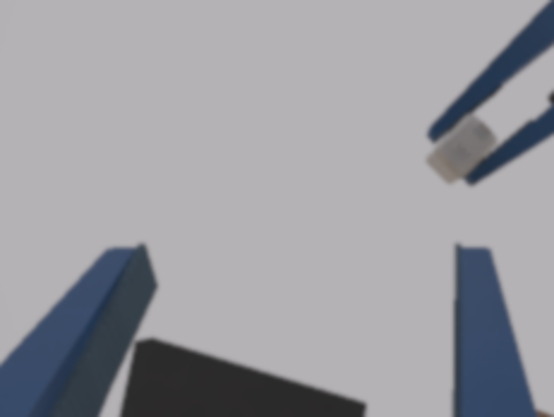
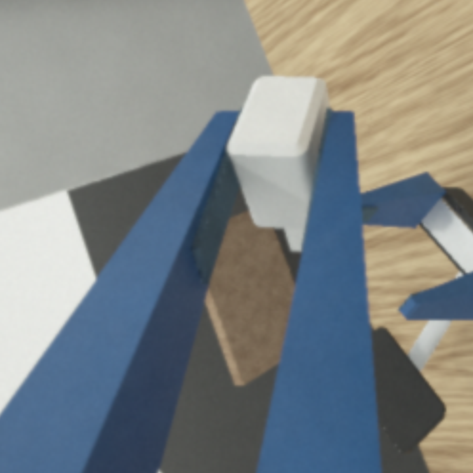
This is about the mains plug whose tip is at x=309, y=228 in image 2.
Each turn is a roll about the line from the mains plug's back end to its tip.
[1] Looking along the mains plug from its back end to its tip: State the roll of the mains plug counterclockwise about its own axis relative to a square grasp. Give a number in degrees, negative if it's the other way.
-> -5
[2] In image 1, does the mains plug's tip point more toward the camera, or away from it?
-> toward
